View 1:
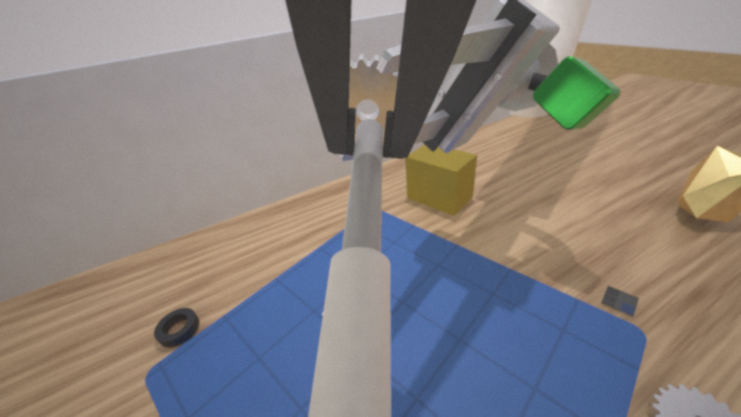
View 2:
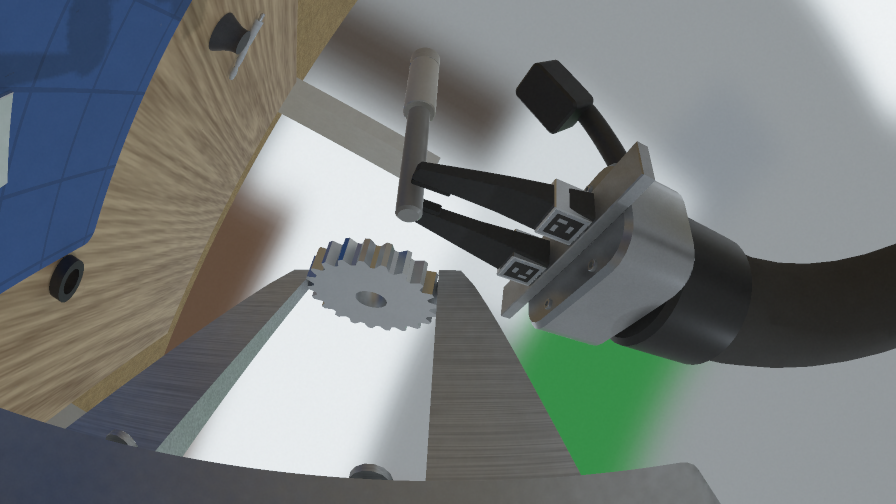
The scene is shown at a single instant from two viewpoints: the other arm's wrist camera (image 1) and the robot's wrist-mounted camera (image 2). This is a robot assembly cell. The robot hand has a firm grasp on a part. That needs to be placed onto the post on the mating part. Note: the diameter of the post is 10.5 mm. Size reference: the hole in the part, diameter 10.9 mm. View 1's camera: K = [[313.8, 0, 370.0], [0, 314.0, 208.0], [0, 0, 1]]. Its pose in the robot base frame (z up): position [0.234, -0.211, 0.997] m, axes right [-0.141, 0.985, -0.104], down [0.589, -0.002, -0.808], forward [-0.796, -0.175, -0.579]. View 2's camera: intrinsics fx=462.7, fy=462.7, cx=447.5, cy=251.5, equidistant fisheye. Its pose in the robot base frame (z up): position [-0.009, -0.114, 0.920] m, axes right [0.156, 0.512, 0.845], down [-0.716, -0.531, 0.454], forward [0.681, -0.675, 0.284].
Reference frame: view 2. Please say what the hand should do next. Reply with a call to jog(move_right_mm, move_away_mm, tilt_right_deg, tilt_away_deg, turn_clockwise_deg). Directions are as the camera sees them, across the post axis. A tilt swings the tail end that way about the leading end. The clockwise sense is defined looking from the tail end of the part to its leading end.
jog(8.9, -0.1, 7, 1, 0)
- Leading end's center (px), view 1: (367,110)
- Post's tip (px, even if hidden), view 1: (369,129)
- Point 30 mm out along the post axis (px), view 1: (372,92)
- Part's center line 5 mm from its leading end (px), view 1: (367,106)
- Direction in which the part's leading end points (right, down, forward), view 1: [-0.02, 0.65, -0.76]
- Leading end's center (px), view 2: (376,278)
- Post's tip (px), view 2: (408,215)
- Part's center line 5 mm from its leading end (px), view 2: (373,290)
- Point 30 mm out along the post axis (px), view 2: (401,284)
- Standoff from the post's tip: 29 mm
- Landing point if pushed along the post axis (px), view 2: (385,213)
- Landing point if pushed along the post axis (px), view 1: (364,147)

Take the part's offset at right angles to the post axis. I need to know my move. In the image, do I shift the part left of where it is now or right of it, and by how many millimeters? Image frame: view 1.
Right of it, 2 mm

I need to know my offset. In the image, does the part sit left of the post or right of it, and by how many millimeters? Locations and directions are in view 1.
Left of it, 2 mm

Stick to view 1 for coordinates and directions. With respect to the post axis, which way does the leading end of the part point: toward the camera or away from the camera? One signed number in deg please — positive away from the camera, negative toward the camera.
-7.1

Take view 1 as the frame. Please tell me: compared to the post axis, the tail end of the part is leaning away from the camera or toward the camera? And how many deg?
Away, 7.1°
